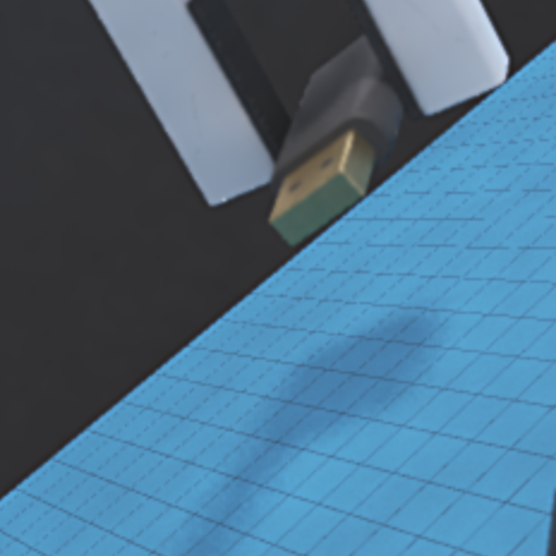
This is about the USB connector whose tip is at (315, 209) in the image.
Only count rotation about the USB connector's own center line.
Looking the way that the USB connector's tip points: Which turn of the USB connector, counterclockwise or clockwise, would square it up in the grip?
Counterclockwise
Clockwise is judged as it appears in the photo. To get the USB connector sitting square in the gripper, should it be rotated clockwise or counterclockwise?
Clockwise
